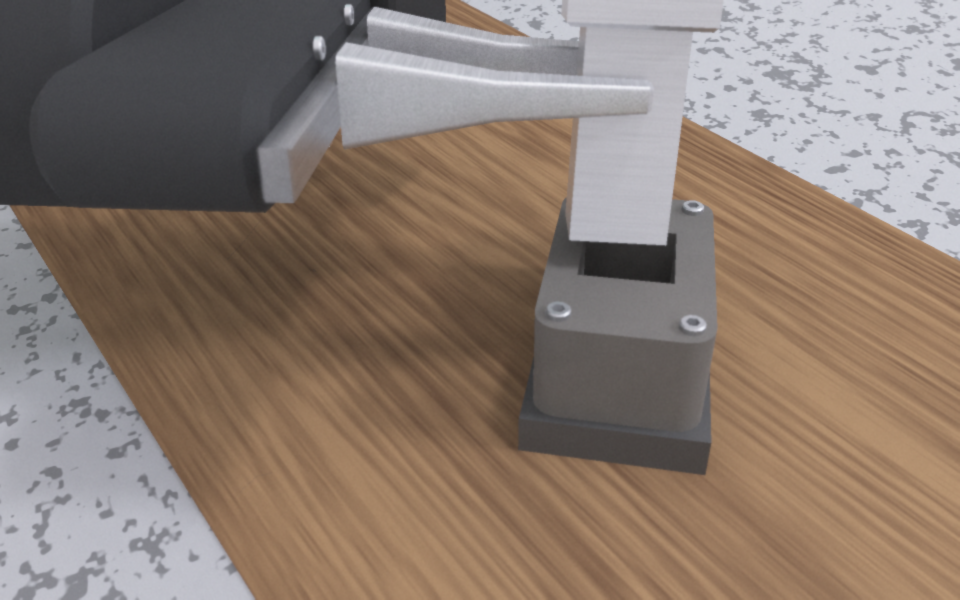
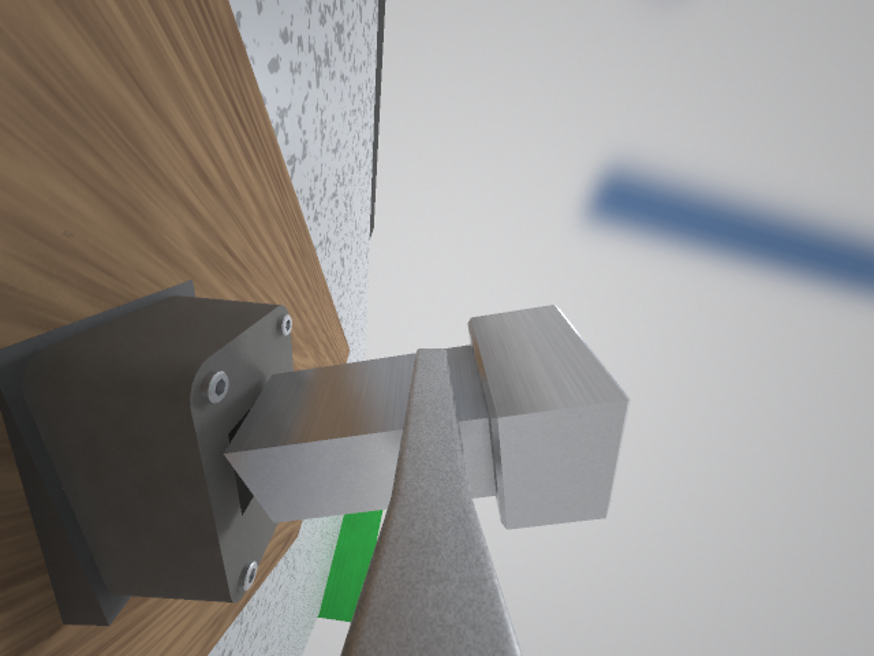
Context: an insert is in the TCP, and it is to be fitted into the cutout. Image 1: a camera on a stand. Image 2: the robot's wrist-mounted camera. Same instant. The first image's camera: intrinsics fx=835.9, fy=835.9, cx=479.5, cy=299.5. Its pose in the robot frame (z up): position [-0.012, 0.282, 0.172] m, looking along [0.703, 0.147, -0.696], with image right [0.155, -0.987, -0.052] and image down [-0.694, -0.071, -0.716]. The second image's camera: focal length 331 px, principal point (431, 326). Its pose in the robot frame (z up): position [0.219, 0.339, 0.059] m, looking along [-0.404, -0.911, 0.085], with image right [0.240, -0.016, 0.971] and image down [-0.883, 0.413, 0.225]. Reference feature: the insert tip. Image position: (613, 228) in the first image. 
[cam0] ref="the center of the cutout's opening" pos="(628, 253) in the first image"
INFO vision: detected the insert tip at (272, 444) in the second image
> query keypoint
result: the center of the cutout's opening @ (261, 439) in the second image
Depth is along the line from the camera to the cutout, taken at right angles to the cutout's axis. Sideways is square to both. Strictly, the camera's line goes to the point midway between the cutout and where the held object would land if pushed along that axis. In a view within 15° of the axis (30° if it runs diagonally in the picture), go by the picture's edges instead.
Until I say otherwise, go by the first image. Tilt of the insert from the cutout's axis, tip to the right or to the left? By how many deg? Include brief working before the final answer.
Tip at (613, 228)
50 mm back along its center line: (634, 21)
If it were straight, that would be at (629, 32)
The difference has a component of 3.3 px to the right
At about 4.5 px/mm, that's 3.3 / 4.5 = 0.7 mm
Its back end leans asin(0.7 / 50) = 1° that way, so its tip points to the left
Answer: 1° left
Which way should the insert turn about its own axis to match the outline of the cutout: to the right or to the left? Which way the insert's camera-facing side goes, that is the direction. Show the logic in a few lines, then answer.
Across its tip, its midline runs from (567, 226) to (659, 231)
Matched to the cutout, that would run from (567, 224) to (659, 233)
So it's rolled about 8° to the right
Answer: Left
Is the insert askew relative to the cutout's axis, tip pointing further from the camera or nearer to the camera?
Nearer
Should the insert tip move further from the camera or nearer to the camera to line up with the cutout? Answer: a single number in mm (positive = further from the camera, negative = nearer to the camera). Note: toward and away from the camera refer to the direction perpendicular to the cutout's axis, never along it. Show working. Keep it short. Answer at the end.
The first image: tip at (613, 228), cutout at (628, 253)
The second image: tip at (272, 444), cutout at (261, 439)
Let g be the gap along the axis, d the offset away from the first image's camera, and s the offset to the right in the first image
s ≈ -4.4 mm
In the first image it looks 5.9 mm out along the axis: 0.84 g + 0.54 d + 0.01 s = 5.9
In the second image it looks 2.6 mm out along the axis: 0.92 g - 0.27 d + 0.27 s = 2.6
Solving: g = 5.0 mm, d = 3.2 mm
Answer: -3.2
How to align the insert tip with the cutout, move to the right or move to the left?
Right
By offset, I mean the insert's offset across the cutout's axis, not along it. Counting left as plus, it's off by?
4.4 mm
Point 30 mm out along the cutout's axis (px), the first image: (639, 144)
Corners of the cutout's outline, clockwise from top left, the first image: (586, 226), (676, 233), (674, 284), (577, 274)
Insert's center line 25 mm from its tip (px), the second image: (377, 430)
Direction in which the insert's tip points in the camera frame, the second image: [-0.99, 0.15, 0.06]
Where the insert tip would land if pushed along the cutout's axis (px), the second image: (251, 443)
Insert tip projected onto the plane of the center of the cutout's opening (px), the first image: (611, 245)
